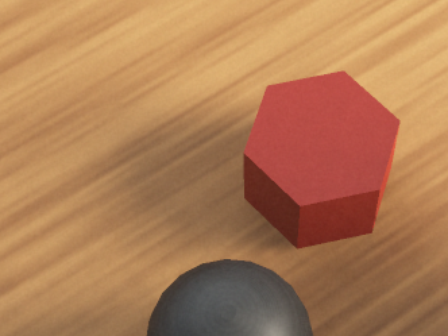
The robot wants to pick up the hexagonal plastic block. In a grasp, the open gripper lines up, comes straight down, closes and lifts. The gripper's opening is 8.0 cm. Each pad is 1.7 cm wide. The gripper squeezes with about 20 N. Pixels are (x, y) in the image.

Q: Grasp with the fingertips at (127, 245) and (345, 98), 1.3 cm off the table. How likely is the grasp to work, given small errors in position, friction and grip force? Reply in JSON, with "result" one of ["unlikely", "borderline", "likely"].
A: {"result": "borderline"}
